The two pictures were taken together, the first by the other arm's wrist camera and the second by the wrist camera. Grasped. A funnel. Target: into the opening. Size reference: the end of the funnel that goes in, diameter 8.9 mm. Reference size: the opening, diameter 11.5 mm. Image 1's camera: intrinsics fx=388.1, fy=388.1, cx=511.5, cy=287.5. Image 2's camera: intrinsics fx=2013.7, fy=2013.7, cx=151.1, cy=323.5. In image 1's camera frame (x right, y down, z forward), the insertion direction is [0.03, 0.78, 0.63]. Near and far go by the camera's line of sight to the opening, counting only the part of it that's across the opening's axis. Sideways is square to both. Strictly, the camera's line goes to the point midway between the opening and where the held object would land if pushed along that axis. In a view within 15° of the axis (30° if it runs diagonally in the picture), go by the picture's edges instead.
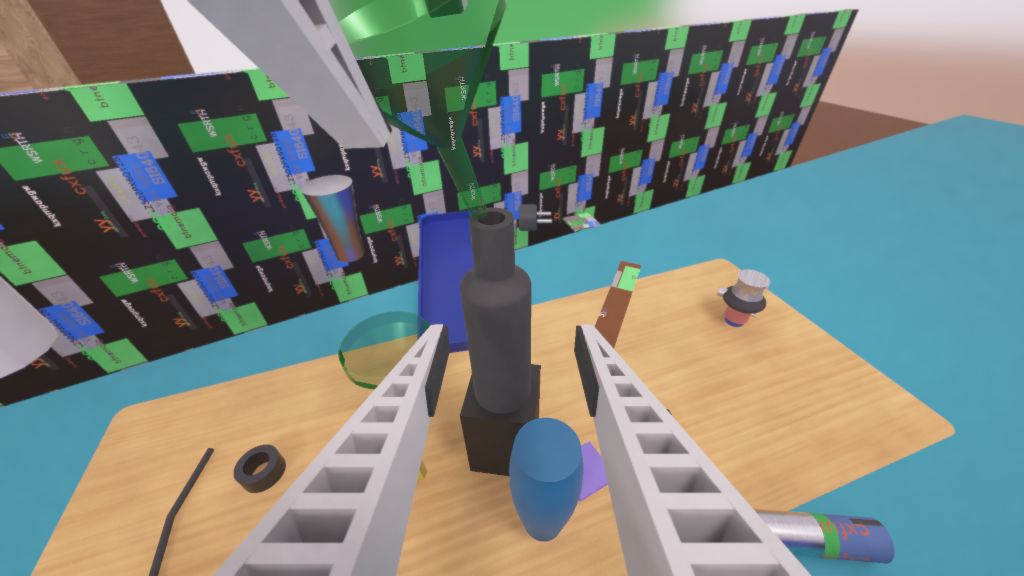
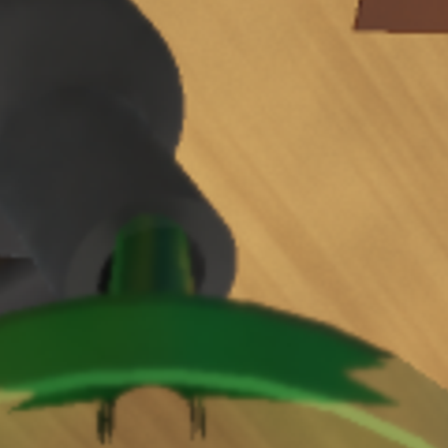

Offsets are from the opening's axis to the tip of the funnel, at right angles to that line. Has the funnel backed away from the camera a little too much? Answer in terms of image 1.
Yes
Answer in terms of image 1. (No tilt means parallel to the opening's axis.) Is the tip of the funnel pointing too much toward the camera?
No
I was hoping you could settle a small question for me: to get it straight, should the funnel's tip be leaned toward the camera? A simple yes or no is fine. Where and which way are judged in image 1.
Yes
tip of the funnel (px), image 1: [479, 213]
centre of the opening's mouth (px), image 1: [491, 218]
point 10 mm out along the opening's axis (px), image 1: [489, 195]
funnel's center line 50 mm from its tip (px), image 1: [430, 98]
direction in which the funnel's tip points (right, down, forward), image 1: [0.22, 0.53, 0.82]
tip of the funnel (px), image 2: [151, 247]
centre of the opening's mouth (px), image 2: [152, 278]
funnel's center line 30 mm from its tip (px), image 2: [151, 393]
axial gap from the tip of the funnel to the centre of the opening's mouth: 0.2 cm
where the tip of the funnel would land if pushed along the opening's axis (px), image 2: [144, 237]
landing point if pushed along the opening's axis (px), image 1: [479, 217]
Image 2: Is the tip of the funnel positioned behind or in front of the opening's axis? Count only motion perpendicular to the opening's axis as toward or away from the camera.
in front
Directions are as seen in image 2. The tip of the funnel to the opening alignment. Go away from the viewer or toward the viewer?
away
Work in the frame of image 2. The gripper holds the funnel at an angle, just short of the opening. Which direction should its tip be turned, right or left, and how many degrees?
Left, 13.9 degrees
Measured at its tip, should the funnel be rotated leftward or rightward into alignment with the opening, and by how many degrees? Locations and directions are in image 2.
Leftward, 13.9°
